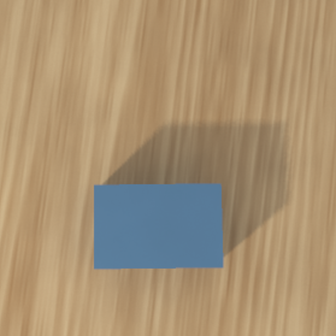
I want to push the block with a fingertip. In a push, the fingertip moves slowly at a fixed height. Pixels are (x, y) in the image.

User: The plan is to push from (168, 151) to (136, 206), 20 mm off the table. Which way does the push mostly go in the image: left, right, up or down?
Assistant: down

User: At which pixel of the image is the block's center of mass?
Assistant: (156, 226)

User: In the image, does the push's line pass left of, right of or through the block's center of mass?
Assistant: Left of it

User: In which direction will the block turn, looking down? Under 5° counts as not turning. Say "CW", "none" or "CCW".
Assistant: CCW
